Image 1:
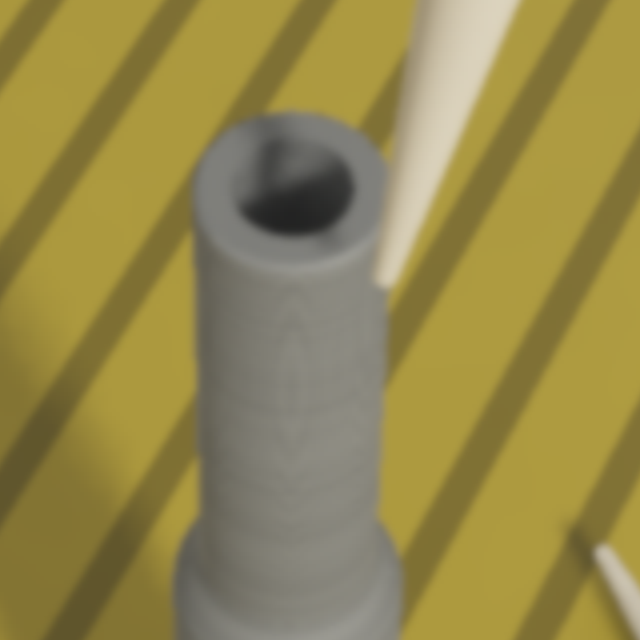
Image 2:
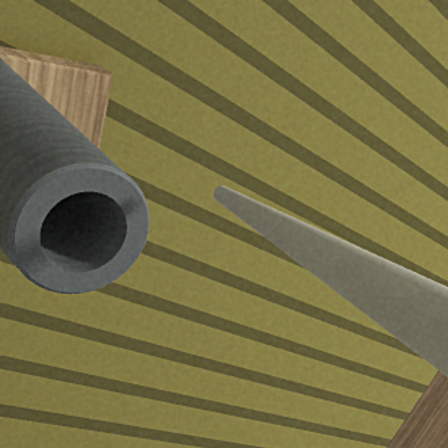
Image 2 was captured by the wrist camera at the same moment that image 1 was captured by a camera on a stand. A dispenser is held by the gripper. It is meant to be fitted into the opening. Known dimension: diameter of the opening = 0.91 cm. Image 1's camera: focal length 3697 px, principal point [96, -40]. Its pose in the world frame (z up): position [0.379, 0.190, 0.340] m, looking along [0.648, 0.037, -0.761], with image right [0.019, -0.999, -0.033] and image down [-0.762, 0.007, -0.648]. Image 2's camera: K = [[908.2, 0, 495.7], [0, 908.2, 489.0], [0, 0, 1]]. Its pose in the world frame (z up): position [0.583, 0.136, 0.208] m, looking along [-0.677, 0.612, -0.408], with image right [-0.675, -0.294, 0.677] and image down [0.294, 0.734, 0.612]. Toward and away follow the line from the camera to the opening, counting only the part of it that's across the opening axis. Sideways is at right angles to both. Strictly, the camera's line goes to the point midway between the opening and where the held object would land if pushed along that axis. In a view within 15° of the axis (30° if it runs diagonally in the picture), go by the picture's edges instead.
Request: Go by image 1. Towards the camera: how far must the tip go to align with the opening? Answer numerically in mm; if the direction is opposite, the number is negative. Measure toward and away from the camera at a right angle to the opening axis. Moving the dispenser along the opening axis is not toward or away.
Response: -11.4
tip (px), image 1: [384, 275]
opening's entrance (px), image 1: [292, 187]
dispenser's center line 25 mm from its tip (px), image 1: [449, 54]
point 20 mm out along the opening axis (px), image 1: [294, 10]
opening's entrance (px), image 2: [84, 233]
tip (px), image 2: [221, 193]
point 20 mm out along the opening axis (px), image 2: [190, 339]
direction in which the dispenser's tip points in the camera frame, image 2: [-0.72, -0.50, 0.48]
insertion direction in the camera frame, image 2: [-0.68, -0.61, 0.41]
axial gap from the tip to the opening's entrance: 5.3 mm
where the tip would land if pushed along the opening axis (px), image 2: [193, 169]
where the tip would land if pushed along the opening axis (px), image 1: [382, 320]

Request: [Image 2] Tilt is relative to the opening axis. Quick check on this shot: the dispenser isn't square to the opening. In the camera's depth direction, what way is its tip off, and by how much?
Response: Away from the camera, 5°

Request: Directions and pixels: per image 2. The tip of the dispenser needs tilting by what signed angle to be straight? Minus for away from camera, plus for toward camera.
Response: +5°
